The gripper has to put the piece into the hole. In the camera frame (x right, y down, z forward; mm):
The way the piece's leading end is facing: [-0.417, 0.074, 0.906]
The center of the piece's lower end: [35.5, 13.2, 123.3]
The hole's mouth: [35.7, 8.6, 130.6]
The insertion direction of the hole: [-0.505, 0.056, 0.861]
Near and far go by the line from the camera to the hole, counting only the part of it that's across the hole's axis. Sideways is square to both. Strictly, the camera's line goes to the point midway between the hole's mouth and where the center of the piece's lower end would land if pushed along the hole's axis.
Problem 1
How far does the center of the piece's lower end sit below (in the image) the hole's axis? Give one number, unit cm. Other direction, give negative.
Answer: 0.52
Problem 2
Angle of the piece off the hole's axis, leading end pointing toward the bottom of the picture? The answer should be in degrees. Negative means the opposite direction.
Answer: 1
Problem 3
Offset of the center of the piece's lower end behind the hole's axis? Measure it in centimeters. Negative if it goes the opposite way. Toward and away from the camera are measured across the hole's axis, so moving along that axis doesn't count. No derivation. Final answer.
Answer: -0.35
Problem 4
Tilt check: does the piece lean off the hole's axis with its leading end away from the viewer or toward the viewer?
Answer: away
